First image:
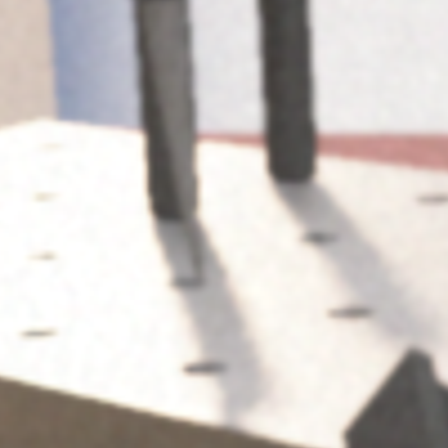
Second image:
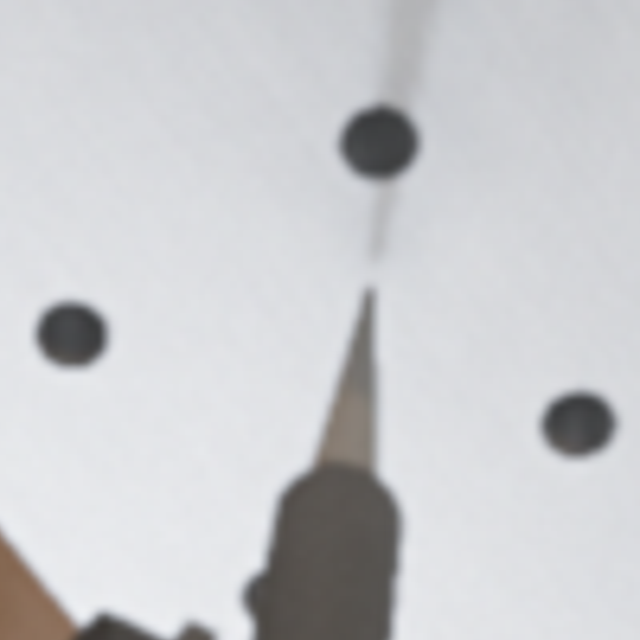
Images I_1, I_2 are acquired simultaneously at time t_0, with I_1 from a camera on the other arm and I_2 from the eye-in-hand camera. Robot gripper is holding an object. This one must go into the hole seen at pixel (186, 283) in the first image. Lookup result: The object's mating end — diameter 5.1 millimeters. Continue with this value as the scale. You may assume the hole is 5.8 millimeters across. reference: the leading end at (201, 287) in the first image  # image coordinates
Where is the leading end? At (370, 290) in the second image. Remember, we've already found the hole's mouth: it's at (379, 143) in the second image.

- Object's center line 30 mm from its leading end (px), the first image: (167, 42)
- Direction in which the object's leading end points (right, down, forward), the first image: [0.14, 0.97, 0.17]
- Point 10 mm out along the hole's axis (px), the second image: (381, 202)
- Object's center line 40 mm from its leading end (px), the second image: (334, 550)
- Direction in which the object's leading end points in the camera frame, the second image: [0.12, -0.45, 0.88]
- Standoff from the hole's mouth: 2 mm
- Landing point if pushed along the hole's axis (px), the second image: (369, 278)
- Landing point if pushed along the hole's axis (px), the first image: (202, 303)
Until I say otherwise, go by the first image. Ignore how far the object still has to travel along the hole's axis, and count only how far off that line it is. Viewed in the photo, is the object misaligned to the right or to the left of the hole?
Right
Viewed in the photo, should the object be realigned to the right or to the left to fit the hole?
Left
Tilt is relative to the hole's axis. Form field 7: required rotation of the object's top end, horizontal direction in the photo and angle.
Right, 4°
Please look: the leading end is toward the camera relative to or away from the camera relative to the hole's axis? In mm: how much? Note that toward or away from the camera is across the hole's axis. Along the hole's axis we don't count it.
Toward, 10 mm
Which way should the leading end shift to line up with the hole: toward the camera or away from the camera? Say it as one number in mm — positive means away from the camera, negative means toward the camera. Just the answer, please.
10
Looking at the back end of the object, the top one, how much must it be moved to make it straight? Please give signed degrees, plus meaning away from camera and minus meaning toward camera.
-2°
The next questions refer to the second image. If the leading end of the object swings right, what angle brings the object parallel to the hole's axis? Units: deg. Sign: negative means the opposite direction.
-4
